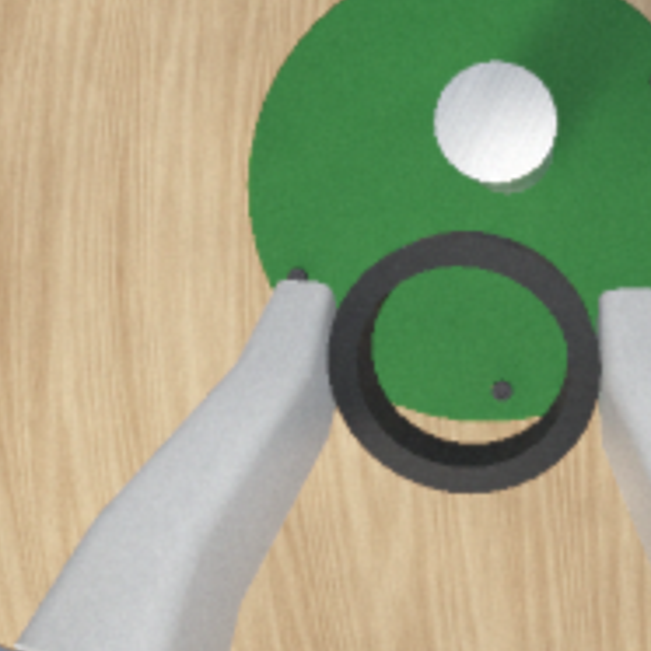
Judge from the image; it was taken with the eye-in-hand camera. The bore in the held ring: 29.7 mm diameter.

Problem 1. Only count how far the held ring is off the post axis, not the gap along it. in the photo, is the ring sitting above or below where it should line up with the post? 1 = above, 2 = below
2
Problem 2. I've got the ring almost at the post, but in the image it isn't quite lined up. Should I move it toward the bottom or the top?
top
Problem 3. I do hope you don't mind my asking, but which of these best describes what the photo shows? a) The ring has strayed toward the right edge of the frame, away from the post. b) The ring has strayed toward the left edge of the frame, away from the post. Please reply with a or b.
b
